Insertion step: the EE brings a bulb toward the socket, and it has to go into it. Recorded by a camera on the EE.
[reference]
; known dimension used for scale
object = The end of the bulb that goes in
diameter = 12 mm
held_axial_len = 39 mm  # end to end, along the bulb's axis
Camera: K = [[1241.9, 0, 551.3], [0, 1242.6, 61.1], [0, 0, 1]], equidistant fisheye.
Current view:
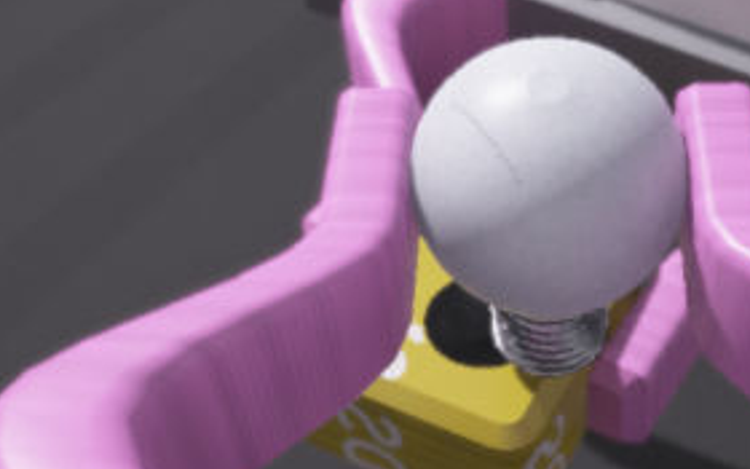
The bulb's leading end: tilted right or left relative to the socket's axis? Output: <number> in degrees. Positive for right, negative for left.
0

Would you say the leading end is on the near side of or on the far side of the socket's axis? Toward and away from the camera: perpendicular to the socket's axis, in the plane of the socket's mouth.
Near side

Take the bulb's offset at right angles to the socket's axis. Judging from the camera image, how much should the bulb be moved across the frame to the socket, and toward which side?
6.8 mm toward the left

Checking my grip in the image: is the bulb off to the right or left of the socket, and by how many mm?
Right, 6.8 mm

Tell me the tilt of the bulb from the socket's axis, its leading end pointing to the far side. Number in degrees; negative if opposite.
8

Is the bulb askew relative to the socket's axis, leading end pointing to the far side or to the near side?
Far side

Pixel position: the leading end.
(550, 330)

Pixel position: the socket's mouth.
(485, 319)

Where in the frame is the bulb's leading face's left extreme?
(495, 333)

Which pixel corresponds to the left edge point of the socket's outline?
(423, 321)

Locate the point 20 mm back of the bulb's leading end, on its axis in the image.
(549, 221)

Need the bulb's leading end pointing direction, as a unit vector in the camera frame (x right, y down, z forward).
[0.00, 0.68, 0.74]

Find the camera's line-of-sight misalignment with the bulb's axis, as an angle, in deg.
30

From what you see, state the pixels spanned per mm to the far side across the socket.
7.1

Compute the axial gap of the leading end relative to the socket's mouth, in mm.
2.5

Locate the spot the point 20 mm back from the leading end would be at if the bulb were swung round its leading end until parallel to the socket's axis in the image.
(548, 197)

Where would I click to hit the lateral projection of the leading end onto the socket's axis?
(484, 304)

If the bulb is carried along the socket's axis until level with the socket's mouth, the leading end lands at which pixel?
(550, 345)
